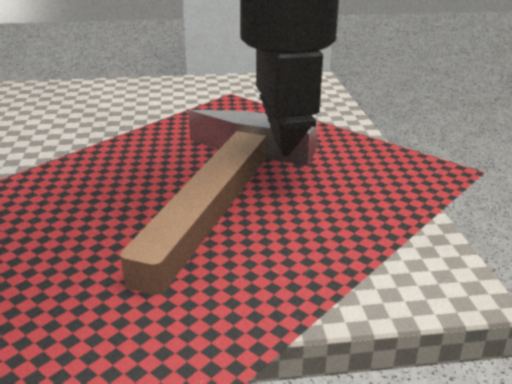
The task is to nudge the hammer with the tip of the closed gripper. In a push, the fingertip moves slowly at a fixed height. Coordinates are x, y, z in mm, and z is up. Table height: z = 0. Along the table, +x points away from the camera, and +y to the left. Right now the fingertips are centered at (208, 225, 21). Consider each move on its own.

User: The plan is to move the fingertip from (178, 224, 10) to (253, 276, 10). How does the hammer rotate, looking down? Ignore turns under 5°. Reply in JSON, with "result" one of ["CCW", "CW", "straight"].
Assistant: {"result": "CW"}

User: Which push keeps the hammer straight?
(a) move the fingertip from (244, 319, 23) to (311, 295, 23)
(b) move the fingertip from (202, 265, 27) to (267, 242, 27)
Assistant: (b)

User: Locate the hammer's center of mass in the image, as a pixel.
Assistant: (256, 140)
